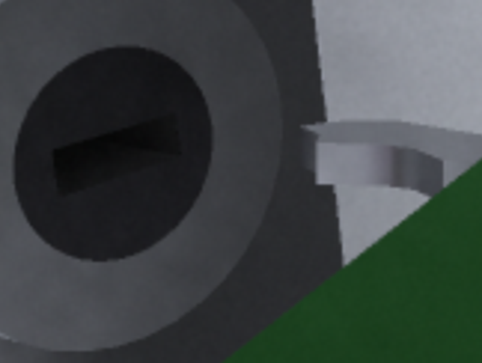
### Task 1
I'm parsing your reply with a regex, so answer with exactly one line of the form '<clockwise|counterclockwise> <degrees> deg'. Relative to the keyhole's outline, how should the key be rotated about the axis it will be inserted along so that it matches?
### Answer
counterclockwise 7.5 deg
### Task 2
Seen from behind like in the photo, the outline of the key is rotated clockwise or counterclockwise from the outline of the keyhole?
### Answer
clockwise
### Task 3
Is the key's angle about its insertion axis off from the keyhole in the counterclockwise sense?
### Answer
No.
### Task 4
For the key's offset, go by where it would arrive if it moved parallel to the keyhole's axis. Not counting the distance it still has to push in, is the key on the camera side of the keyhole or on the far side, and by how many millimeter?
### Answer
On the far side, 6.3 mm.
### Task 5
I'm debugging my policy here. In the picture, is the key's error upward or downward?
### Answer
Upward
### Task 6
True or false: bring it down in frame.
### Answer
True
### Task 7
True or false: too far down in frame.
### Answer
False
